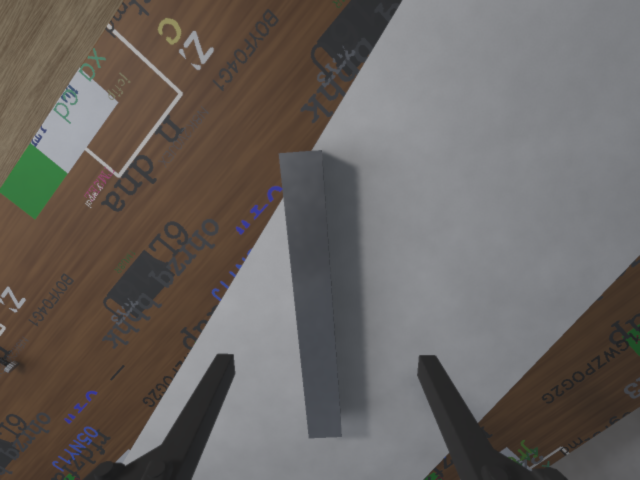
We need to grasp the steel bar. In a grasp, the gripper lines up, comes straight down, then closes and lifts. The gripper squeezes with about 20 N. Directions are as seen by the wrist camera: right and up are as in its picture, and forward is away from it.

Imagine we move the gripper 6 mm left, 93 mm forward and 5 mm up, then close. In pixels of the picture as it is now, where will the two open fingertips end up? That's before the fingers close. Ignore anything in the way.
(259, 309) and (371, 309)

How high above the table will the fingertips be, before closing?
17 mm

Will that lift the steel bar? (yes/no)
yes

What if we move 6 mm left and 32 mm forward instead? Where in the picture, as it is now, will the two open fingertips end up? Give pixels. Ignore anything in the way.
(239, 342) and (389, 343)

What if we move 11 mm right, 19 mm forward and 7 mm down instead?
(265, 363) and (428, 364)

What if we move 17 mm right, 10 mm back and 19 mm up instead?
(268, 329) and (465, 331)

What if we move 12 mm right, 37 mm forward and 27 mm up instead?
(273, 292) and (419, 293)
